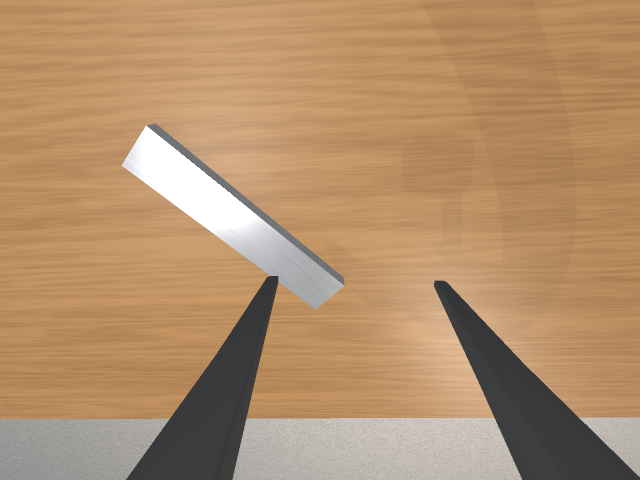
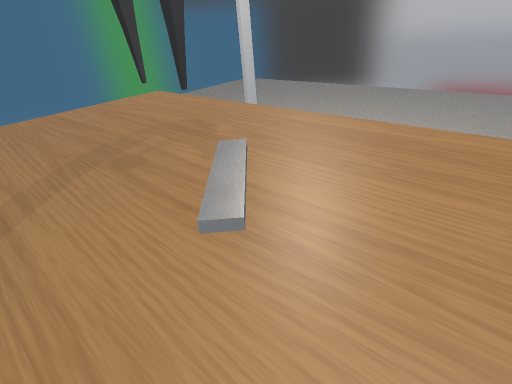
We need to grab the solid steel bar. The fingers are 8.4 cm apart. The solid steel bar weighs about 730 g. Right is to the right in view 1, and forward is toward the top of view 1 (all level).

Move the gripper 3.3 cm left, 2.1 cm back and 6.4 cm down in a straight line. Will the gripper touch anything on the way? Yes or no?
No
